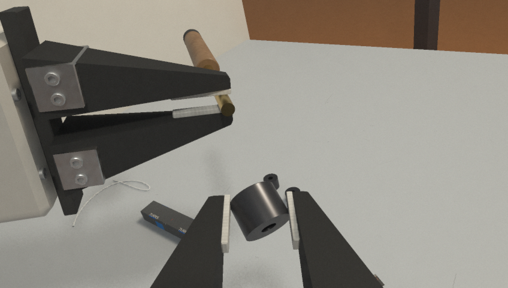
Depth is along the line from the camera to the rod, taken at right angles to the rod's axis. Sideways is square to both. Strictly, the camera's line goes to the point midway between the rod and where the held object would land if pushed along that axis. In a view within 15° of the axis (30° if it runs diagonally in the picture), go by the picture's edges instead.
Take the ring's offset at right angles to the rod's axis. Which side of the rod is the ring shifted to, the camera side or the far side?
The far side, 30.9 mm.
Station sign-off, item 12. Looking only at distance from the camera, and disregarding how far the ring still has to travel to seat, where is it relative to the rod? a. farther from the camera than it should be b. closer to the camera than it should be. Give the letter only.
a
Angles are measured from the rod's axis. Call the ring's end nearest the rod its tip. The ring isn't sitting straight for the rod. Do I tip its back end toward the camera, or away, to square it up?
Toward
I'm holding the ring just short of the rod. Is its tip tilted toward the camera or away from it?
Toward the camera.
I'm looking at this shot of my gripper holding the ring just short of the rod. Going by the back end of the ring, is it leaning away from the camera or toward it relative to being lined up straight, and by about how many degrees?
Away from the camera, 34°
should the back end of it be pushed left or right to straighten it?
left
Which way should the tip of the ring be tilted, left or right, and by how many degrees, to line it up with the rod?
Right, 5 degrees
